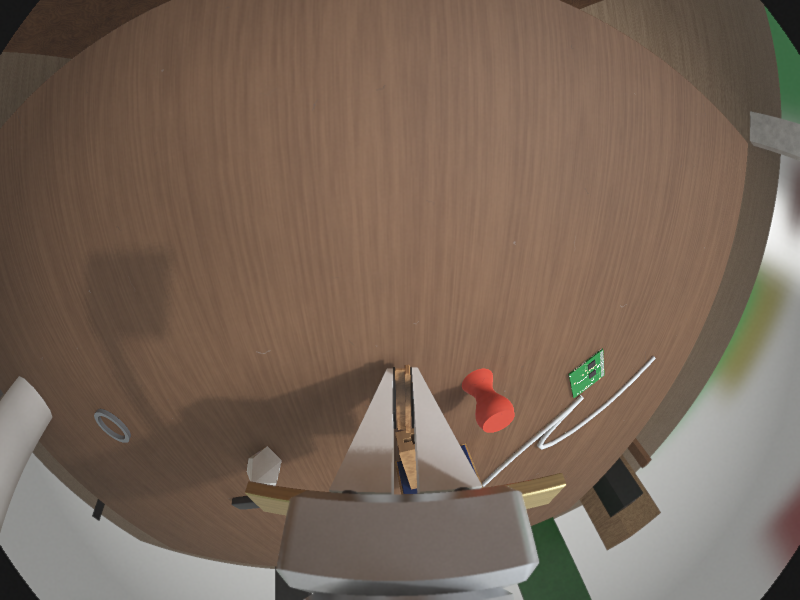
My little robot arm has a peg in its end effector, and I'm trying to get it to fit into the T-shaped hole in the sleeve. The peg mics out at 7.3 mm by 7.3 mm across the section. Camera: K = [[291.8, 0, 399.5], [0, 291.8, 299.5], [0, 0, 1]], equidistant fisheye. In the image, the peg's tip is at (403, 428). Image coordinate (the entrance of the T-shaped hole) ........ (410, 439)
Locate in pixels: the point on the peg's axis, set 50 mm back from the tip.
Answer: (402, 369)

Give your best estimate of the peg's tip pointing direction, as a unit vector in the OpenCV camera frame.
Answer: [0.02, 0.87, 0.49]

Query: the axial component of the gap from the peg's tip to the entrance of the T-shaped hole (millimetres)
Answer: 5.9 mm

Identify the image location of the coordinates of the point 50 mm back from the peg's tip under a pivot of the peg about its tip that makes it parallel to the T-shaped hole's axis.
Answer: (389, 371)

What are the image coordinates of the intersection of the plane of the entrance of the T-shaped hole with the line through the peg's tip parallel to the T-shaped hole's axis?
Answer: (405, 433)

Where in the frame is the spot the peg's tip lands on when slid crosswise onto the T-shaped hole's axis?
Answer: (408, 434)

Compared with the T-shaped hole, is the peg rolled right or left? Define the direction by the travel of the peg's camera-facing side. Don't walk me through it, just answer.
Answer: Left

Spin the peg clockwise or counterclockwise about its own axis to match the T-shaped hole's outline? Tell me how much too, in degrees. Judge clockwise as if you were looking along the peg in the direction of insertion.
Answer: Counterclockwise, 9°

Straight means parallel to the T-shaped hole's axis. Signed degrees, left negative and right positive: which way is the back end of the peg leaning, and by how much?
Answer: +7°

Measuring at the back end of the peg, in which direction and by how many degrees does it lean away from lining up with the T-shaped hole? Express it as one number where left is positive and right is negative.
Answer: -7°

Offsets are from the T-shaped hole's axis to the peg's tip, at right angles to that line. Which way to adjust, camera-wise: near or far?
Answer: Near.

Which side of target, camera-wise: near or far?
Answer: Far.
